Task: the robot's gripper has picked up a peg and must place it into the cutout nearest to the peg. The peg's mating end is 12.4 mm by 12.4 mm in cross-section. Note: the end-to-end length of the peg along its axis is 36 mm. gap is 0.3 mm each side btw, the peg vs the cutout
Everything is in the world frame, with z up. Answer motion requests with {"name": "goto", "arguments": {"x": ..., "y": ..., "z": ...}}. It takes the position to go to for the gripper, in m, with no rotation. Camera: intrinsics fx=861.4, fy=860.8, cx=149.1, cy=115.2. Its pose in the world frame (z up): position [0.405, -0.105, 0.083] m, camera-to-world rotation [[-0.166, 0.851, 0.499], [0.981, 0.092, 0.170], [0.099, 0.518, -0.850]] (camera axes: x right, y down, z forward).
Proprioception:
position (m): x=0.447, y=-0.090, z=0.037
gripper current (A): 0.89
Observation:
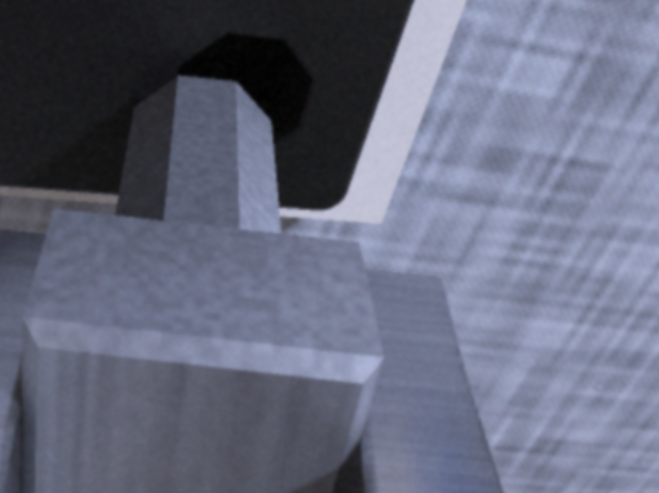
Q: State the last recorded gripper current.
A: 0.89 A
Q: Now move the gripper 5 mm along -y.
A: {"name": "goto", "arguments": {"x": 0.447, "y": -0.095, "z": 0.037}}
